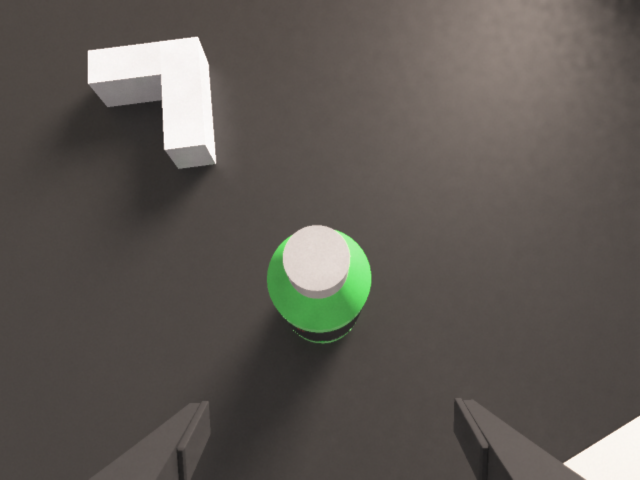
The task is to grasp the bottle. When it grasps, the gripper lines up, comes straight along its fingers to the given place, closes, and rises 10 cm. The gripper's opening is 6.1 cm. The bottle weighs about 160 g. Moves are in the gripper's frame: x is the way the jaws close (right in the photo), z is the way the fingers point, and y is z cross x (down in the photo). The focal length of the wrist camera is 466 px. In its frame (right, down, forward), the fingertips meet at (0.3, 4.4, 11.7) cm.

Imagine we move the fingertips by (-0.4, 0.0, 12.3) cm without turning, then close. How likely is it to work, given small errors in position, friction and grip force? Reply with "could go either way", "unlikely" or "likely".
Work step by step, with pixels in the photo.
Open fingertips: (261, 291) and (380, 289)
Their height above the table: 8.5 cm
Way in: clear.
The fingers overlap it by 3.1 cm from their tips.
Width at the pads: 5.1 cm
Once gripped, the pads press on it about 5° from head-on.
Weight: about 160 g
Center of mass: (320, 290)
The pads can hold that.
Answer: likely
